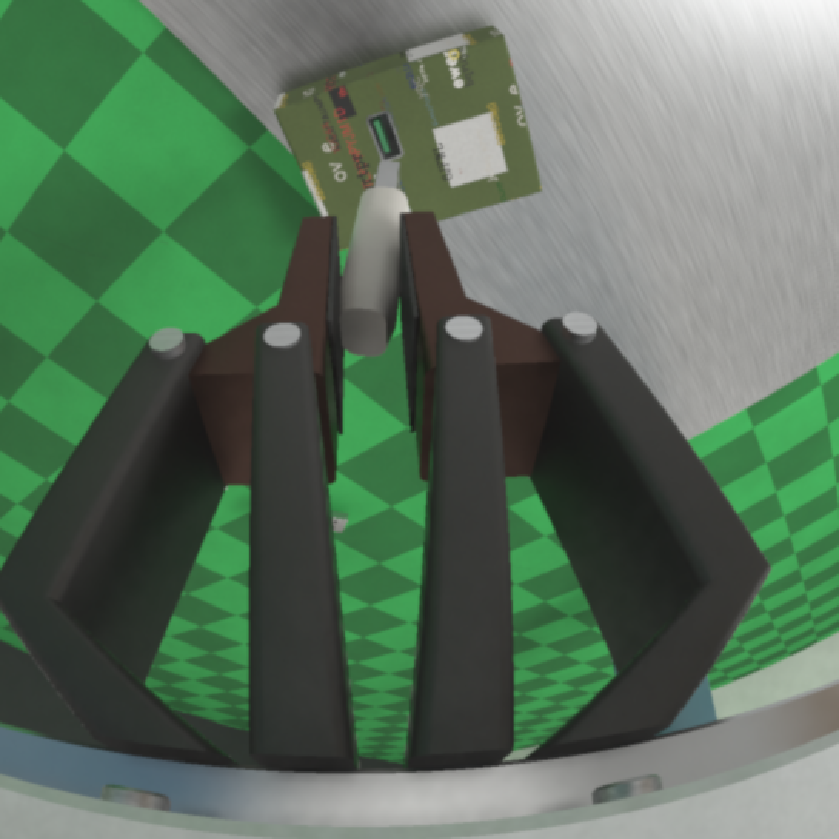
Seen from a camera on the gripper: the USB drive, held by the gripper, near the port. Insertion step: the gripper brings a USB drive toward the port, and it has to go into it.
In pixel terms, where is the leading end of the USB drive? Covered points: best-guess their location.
(390, 183)
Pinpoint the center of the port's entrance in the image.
(385, 136)
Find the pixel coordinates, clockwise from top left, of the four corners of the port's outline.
(367, 118), (386, 112), (402, 154), (383, 160)
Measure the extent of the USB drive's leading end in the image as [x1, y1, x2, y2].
[379, 160, 401, 206]
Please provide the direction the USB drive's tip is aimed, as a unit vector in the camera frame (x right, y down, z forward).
[0.18, -0.72, 0.68]
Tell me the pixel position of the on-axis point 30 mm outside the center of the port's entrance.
(392, 186)
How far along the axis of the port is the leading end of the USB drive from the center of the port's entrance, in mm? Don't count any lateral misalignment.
28.5 mm
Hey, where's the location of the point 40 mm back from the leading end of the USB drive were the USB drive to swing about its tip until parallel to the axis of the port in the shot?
(403, 289)
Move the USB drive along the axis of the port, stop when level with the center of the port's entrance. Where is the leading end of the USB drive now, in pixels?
(384, 137)
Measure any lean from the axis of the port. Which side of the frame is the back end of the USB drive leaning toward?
Left
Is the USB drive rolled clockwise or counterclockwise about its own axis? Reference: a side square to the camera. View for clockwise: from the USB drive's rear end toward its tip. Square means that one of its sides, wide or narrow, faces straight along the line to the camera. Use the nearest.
Counterclockwise
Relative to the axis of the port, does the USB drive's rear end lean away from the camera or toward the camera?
Away
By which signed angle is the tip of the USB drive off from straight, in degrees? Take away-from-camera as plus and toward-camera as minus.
-5°
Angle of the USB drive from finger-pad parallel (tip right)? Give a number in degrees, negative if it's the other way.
+9
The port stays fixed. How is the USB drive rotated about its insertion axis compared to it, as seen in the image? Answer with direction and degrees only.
clockwise 17 degrees
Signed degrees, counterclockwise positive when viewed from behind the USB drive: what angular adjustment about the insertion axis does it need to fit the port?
+17
